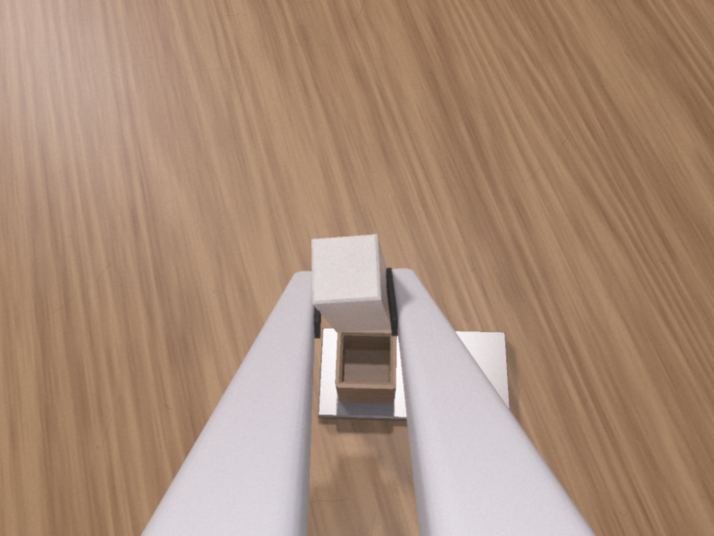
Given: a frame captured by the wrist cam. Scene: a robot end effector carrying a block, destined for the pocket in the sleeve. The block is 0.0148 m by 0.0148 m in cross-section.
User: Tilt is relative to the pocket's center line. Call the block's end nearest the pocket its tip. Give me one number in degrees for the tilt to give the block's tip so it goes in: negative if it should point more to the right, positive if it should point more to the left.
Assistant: +6°

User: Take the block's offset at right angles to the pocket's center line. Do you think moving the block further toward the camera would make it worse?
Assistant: Yes

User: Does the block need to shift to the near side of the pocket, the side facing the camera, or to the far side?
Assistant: far

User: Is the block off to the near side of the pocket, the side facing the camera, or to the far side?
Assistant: near

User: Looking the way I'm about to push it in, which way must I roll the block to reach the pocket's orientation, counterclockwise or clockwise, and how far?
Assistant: Clockwise, 3°.

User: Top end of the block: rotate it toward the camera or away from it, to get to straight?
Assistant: Away
